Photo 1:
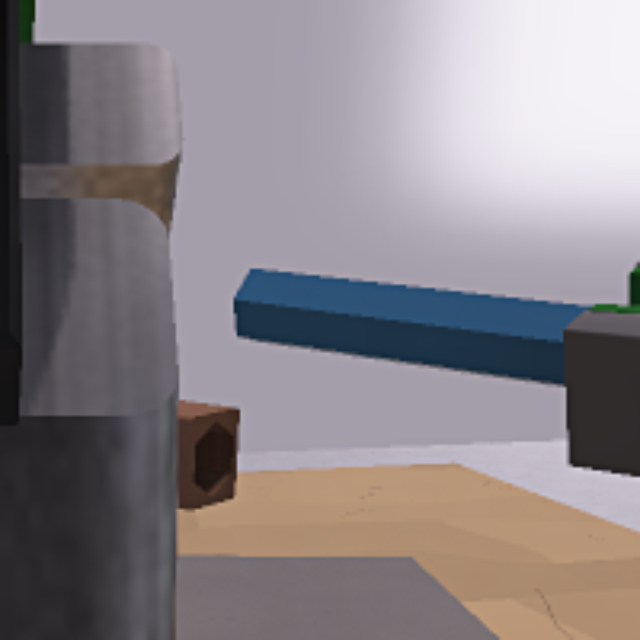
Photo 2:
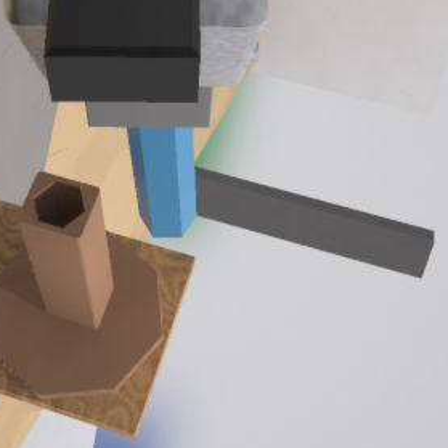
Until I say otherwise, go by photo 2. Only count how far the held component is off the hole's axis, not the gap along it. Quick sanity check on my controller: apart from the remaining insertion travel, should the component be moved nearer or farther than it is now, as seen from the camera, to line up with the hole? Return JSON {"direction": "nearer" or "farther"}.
{"direction": "farther"}
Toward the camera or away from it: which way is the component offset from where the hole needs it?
Toward
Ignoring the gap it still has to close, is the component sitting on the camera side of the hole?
Yes
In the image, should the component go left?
Yes
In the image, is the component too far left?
No
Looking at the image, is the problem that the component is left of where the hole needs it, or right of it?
It's right of it.
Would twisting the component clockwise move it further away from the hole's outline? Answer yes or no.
No
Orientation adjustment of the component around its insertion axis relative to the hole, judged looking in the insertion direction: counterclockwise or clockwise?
clockwise
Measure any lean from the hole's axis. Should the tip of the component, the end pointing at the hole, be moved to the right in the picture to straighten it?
No
